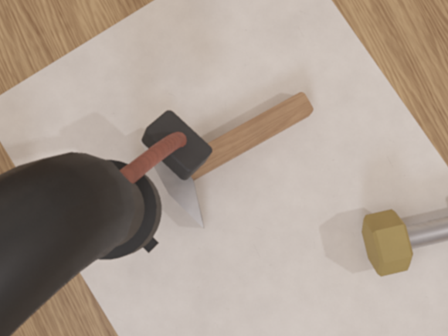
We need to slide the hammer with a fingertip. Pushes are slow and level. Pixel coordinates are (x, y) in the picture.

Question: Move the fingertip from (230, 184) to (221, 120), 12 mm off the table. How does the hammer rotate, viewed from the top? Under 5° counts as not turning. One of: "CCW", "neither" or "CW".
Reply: CCW
